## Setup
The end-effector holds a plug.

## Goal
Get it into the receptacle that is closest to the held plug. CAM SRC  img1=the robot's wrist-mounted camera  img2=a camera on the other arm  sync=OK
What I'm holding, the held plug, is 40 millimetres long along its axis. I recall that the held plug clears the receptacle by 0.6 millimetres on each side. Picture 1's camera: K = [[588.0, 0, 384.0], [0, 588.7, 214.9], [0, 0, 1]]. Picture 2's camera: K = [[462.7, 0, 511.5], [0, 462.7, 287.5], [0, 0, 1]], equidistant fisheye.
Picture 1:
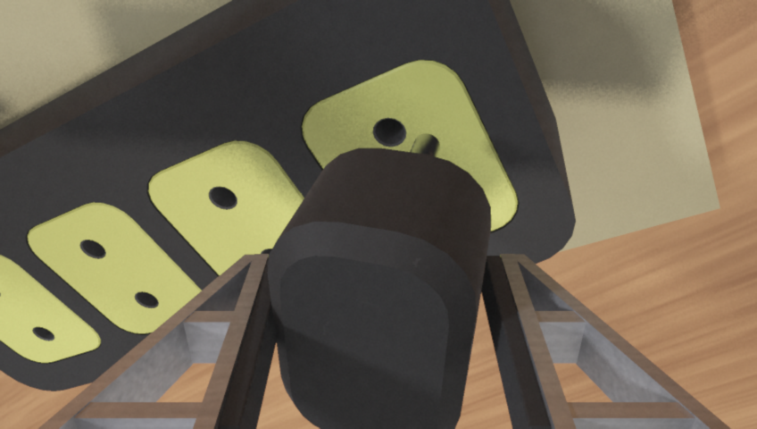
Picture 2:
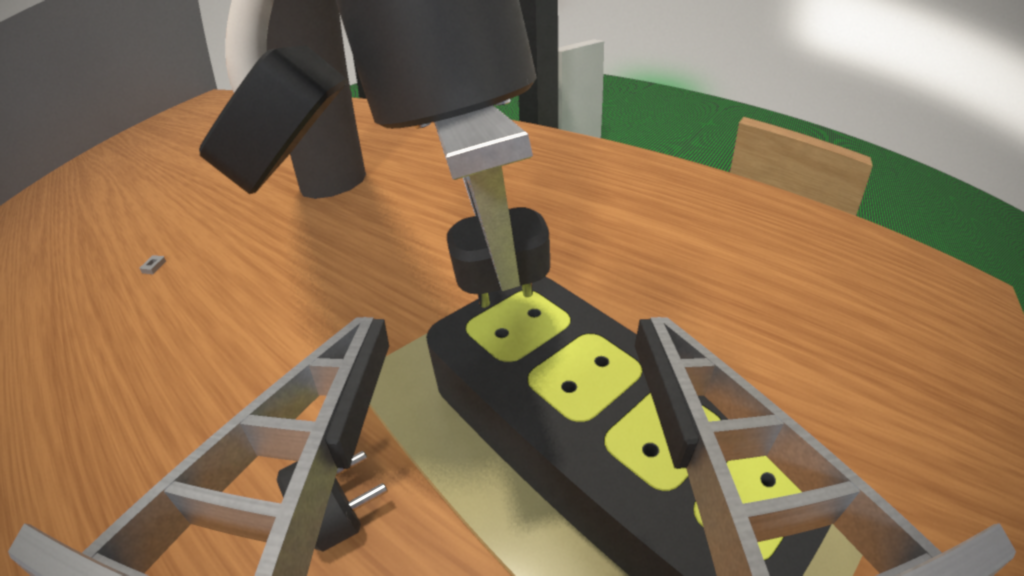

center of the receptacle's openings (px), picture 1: (412, 171)
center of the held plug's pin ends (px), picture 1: (424, 192)
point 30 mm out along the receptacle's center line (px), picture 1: (395, 281)
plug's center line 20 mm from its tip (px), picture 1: (398, 263)
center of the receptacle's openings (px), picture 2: (518, 322)
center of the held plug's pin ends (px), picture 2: (506, 299)
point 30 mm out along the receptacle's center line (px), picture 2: (516, 267)
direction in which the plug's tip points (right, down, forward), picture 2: [0.08, 0.68, 0.73]
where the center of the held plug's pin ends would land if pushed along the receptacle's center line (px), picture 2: (507, 319)
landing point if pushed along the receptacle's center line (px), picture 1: (428, 154)

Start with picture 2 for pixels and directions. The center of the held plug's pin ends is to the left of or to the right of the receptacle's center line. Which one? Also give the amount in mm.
4.7 mm left

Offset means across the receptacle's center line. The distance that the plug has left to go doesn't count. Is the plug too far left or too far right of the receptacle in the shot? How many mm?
Left, 4.7 mm

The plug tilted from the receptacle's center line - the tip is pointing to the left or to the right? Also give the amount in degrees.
3° right

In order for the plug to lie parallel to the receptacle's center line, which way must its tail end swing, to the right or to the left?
right

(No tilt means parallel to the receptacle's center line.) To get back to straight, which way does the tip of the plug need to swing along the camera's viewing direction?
Toward the camera

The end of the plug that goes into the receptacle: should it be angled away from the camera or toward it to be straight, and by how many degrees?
Toward the camera, 8°

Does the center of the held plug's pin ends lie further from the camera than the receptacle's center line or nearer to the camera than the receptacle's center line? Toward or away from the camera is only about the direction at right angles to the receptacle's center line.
further

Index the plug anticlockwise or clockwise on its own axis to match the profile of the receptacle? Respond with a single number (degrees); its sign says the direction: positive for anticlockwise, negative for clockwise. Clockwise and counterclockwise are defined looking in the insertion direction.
28

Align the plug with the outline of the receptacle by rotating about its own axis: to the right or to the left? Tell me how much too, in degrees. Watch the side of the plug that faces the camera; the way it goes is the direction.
28° right
